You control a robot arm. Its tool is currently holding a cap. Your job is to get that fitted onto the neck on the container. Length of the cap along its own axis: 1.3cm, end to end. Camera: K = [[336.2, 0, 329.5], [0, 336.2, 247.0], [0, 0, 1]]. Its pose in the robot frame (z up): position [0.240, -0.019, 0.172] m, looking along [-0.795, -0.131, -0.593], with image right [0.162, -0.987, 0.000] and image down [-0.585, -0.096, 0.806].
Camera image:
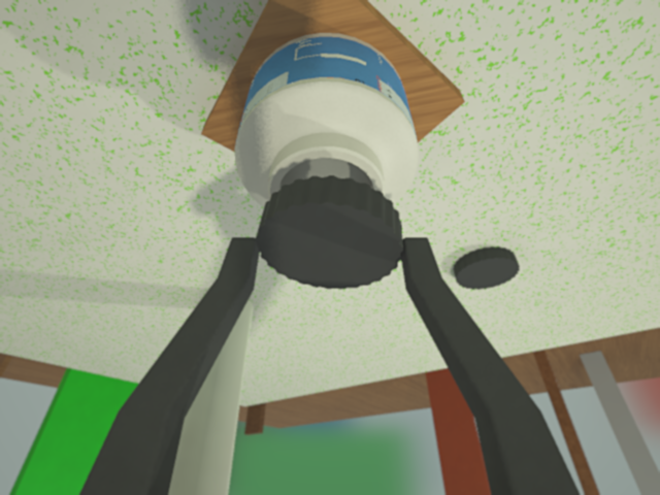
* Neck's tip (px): (326, 196)
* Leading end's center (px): (331, 228)
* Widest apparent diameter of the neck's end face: 112 px
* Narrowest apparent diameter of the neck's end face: 81 px
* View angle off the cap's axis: 51°
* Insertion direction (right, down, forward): [0.00, -0.81, 0.59]
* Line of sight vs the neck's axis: 45°
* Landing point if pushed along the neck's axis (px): (331, 194)
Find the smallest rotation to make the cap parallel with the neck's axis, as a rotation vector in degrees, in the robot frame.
[5, 1, 0]
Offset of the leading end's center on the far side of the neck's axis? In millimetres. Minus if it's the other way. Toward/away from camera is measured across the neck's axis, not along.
-1.1
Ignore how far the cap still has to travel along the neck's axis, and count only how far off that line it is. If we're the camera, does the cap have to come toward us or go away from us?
away from us
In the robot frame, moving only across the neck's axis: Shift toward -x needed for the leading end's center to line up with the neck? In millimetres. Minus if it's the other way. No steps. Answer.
1.4
